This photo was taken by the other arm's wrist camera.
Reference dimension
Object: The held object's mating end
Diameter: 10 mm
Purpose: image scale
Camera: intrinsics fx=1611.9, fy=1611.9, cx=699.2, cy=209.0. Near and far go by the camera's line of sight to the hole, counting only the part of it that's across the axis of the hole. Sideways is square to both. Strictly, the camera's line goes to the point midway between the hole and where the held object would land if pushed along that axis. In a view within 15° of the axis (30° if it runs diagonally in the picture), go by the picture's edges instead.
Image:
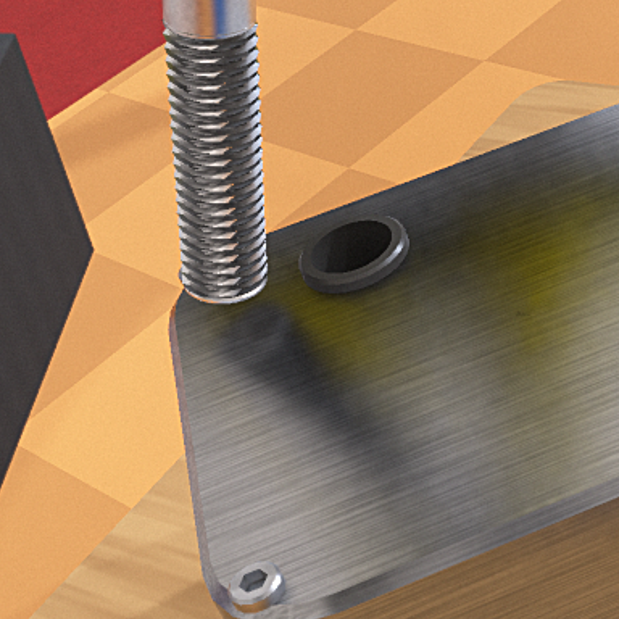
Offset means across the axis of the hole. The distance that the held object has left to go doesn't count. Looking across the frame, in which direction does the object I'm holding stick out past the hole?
To the left.
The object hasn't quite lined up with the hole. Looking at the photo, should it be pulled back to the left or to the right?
It should be pulled back to the right.
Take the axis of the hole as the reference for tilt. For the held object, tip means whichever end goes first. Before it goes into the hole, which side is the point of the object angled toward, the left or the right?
It's angled toward the left.
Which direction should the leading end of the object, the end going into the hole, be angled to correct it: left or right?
right
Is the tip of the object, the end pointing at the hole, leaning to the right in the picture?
No
